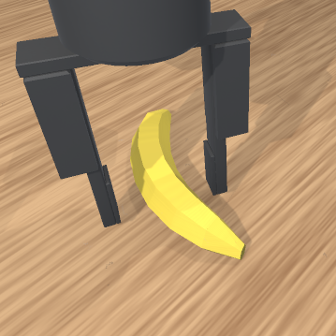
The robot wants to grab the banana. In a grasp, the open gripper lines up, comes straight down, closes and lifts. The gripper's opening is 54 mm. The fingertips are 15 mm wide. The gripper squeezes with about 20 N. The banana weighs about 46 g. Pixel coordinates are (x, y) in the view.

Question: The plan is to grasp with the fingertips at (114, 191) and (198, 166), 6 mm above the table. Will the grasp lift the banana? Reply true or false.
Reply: true
